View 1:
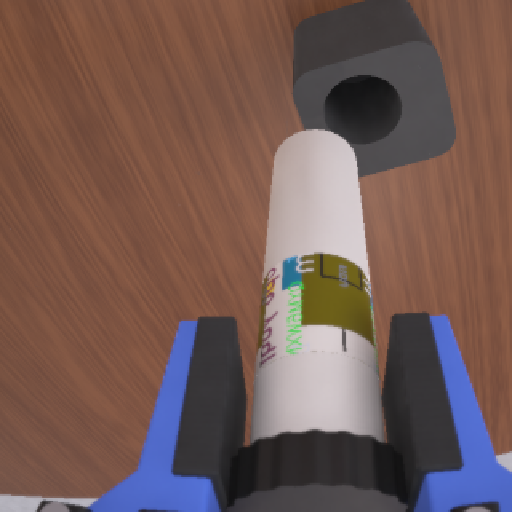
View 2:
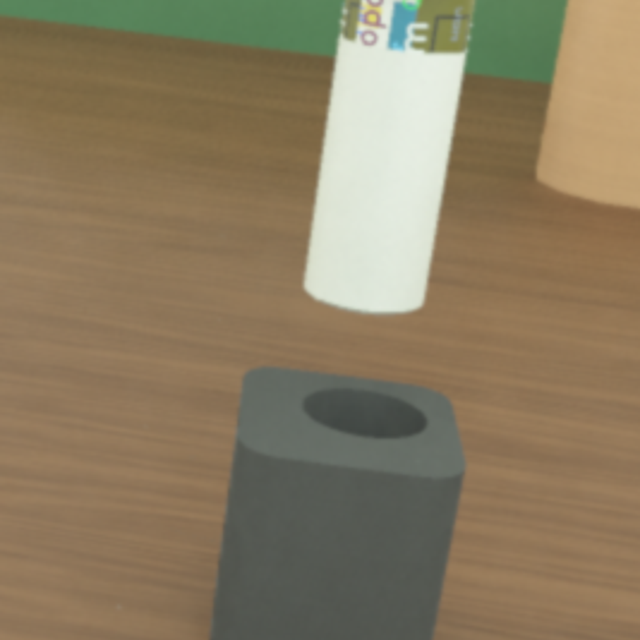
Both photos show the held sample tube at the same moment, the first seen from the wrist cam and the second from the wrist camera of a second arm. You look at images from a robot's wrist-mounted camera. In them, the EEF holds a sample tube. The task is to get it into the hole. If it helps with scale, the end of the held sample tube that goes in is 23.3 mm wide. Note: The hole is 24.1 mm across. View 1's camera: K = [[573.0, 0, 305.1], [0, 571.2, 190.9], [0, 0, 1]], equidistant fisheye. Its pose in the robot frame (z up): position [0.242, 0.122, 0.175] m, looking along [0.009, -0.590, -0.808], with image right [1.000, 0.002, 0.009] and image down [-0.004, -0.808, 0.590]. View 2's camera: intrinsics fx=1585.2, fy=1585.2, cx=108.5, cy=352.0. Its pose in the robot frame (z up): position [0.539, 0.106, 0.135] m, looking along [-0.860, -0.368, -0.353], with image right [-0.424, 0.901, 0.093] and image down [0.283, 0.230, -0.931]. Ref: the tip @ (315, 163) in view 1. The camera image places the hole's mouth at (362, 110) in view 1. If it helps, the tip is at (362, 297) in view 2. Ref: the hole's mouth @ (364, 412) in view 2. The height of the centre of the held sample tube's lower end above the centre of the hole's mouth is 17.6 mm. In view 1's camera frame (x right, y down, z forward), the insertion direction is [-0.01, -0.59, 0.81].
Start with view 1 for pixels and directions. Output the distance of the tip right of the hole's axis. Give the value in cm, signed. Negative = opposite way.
-1.6
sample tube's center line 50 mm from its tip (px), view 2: (402, 43)
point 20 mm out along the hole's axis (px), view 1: (369, 144)
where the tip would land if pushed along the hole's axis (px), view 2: (349, 380)
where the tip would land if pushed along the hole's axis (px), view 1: (313, 131)
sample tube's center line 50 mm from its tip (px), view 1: (316, 292)

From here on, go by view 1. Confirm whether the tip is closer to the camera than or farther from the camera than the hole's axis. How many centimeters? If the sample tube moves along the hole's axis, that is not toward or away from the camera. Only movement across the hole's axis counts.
farther, 0.5 cm
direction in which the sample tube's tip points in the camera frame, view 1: [0.01, -0.59, 0.80]
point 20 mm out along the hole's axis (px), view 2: (380, 314)

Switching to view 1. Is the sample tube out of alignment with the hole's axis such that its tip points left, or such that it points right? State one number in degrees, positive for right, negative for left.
1
